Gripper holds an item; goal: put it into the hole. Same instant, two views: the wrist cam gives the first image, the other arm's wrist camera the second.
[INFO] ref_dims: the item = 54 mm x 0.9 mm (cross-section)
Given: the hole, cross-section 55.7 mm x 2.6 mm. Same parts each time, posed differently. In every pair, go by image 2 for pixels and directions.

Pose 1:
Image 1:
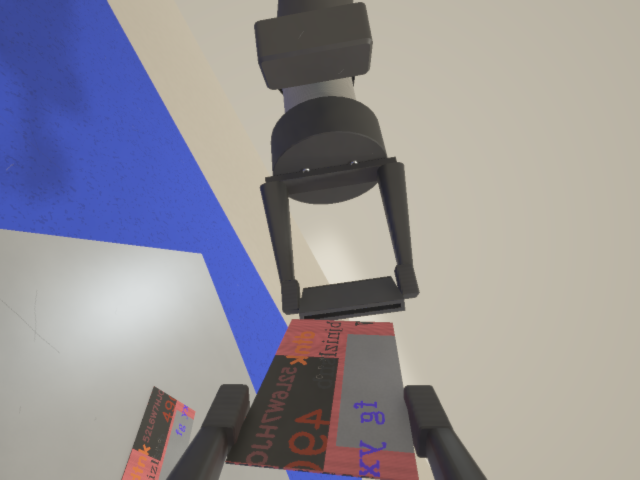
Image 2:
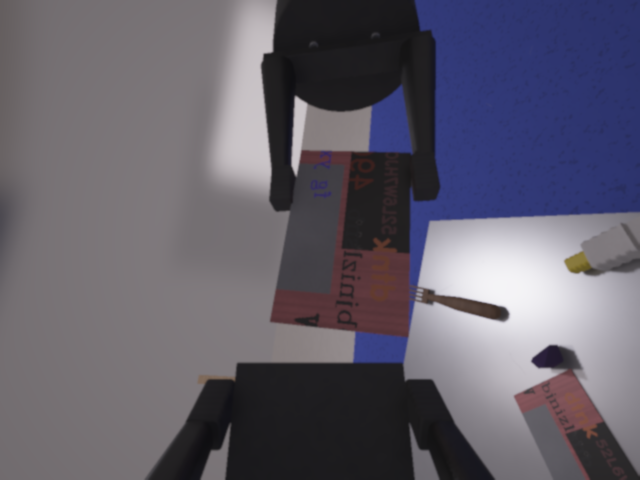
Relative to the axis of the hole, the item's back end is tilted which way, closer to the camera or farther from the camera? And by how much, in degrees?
0.3° closer
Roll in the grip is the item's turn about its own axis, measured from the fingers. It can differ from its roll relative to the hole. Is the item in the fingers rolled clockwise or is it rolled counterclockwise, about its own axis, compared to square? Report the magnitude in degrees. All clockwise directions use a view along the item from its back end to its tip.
1.7° counterclockwise
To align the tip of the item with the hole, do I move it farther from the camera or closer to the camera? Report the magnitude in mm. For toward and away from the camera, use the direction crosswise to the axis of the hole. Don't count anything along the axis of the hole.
1.3 mm farther
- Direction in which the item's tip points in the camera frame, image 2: [-0.12, 0.91, -0.39]

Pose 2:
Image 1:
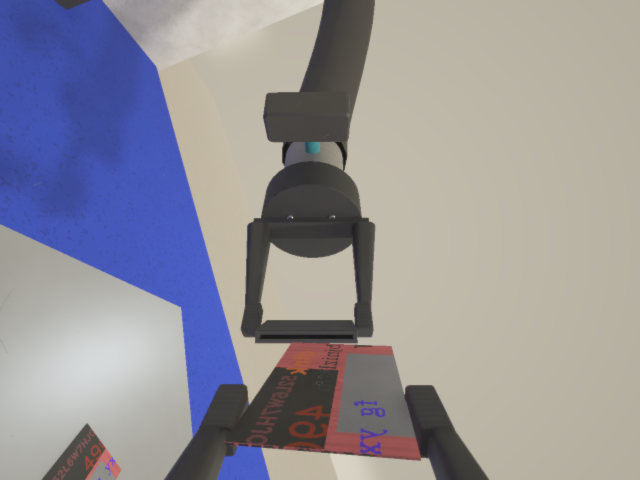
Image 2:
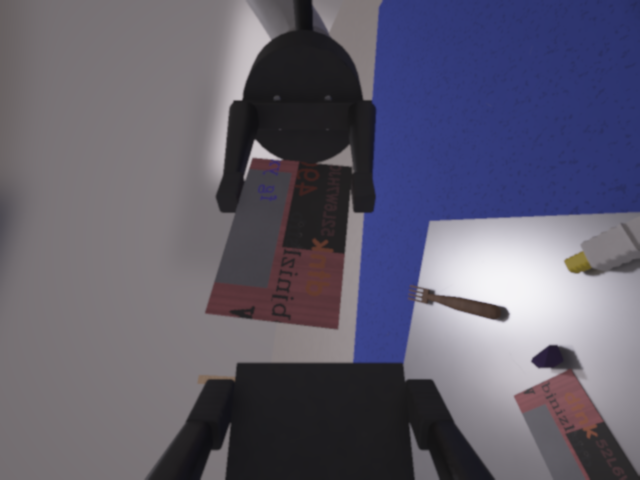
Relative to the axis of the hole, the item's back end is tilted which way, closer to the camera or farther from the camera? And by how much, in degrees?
5.5° farther
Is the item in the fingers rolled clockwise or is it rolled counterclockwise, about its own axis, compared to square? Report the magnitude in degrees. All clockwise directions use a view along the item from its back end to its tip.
0.4° counterclockwise
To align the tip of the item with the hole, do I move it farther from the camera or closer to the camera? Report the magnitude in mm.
2.5 mm closer
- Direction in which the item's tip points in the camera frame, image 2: [-0.12, 0.86, -0.50]

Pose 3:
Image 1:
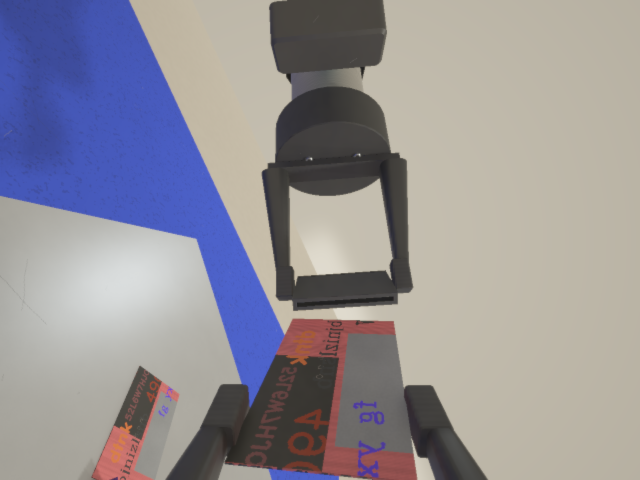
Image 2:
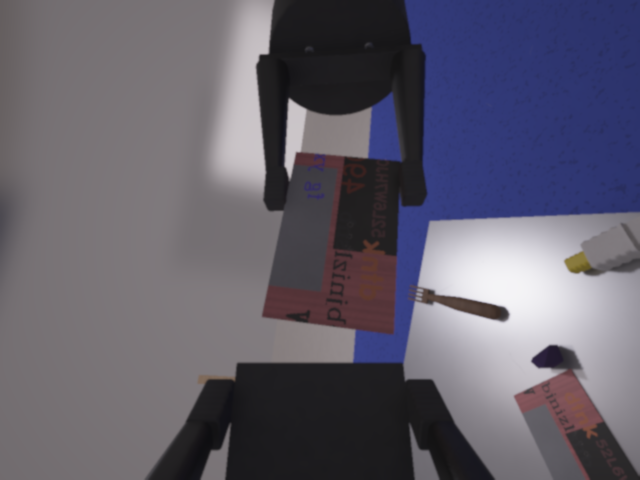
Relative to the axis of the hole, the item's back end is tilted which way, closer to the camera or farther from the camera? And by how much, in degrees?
0.3° farther
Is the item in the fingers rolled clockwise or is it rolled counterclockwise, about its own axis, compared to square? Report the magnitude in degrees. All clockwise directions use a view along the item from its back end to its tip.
2.5° counterclockwise
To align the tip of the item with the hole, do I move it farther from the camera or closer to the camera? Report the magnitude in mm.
4.0 mm closer
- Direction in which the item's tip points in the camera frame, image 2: [-0.13, 0.90, -0.41]

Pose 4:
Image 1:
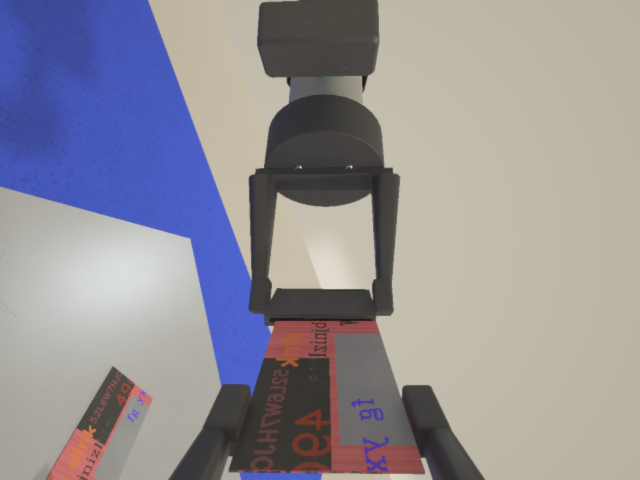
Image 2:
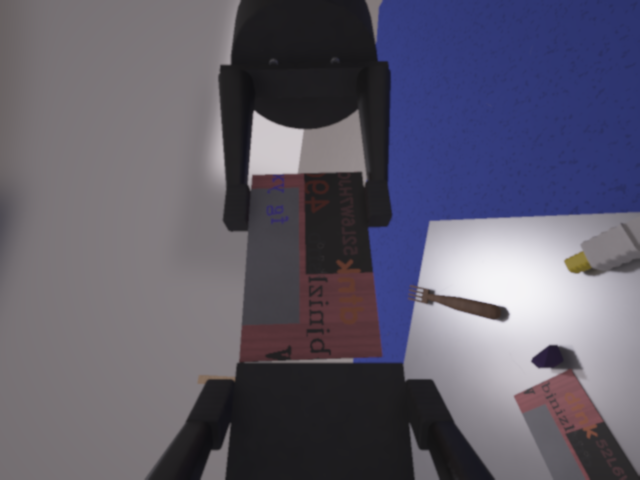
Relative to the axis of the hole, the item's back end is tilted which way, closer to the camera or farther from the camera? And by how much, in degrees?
1.1° farther
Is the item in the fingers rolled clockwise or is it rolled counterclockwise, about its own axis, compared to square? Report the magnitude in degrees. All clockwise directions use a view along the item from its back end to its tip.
0.0°
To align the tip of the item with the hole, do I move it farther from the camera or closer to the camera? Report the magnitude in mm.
0.1 mm farther
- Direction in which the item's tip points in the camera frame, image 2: [0.03, 0.91, -0.42]
